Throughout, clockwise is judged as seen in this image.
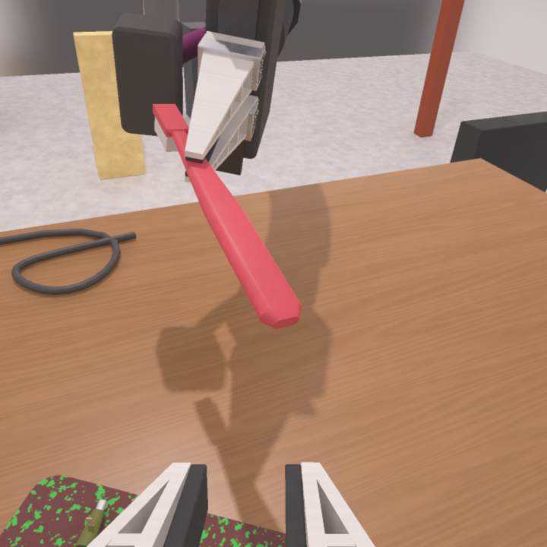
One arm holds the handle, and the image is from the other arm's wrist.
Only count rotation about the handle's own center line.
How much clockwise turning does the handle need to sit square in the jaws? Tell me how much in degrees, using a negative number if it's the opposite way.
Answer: -5
